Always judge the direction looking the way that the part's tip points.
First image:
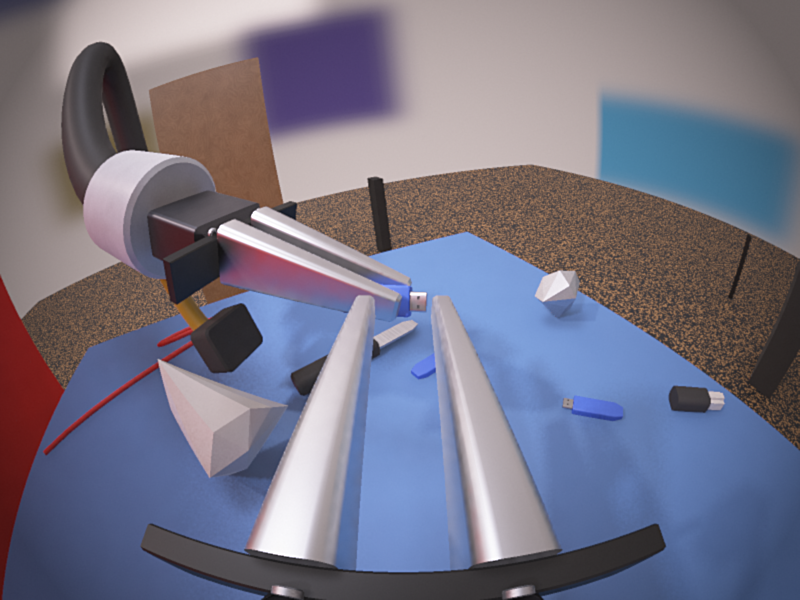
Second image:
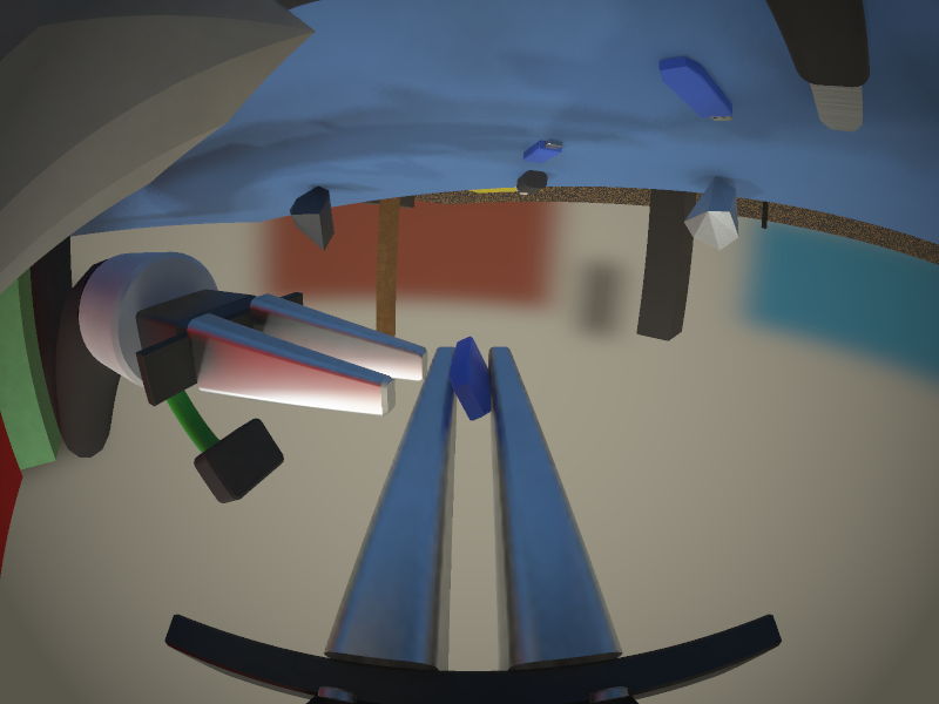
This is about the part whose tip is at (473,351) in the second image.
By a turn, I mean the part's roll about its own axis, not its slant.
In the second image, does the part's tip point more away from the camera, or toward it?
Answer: away
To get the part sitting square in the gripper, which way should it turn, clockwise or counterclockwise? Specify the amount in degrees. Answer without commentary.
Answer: 26.0° clockwise
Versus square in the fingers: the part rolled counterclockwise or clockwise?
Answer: counterclockwise
